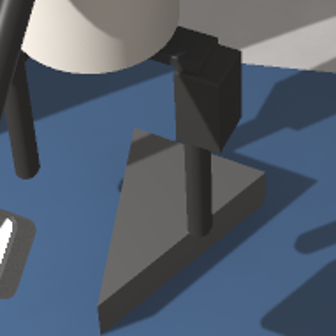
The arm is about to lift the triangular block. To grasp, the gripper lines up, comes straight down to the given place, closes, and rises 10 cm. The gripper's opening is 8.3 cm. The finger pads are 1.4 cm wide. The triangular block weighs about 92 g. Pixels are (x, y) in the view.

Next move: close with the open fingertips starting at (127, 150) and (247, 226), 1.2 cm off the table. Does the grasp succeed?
Yes
